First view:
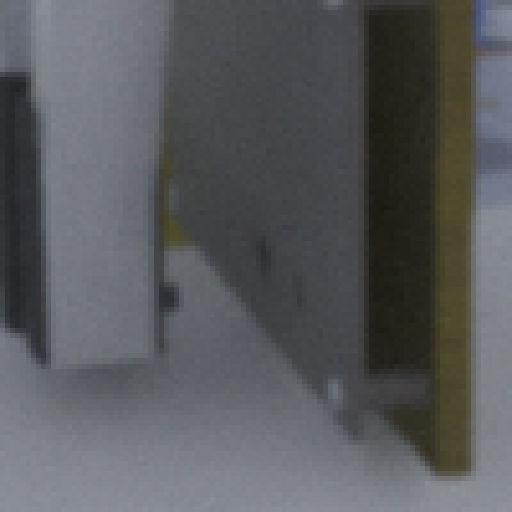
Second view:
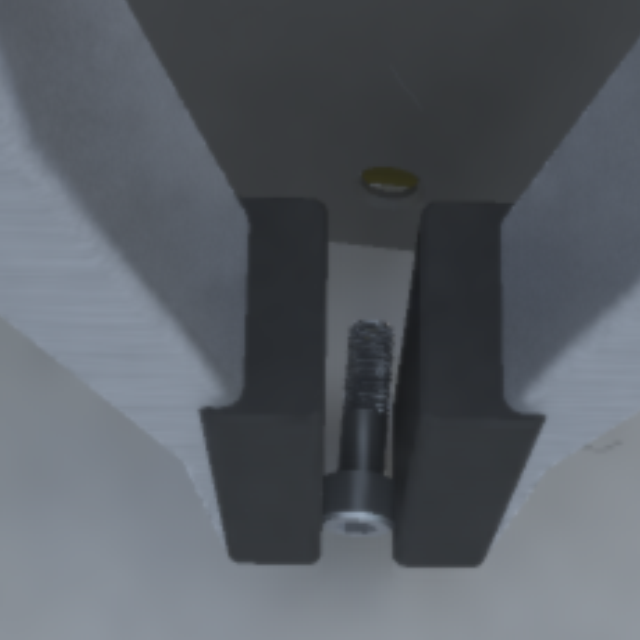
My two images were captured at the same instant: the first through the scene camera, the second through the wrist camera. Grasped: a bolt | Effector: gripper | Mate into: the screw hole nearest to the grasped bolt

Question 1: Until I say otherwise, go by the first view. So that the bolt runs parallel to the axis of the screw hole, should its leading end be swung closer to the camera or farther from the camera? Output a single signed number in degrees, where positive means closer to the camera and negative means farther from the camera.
1
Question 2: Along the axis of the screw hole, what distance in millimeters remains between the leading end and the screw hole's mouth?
13 mm
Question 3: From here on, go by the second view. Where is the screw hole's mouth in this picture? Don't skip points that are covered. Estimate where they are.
[388, 188]
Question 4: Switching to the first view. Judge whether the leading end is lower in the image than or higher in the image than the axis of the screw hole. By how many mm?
Lower, 5 mm
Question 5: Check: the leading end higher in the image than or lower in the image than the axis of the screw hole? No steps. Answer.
Lower
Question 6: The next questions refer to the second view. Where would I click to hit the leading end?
[372, 328]
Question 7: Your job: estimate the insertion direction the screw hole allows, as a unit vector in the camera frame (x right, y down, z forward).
[0.11, -0.96, 0.24]
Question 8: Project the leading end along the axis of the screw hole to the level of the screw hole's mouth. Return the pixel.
[385, 216]
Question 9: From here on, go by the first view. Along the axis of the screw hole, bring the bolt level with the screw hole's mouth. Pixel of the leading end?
[263, 290]
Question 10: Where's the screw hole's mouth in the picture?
[263, 256]
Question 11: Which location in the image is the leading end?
[177, 296]
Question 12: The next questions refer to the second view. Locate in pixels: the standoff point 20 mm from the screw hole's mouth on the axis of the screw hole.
[368, 365]
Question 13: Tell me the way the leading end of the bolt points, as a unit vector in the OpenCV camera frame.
[0.08, -0.97, 0.21]
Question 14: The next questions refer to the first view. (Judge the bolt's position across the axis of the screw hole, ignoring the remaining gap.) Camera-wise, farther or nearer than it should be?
Farther
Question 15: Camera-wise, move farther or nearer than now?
Nearer
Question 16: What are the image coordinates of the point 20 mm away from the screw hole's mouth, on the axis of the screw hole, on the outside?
[132, 265]
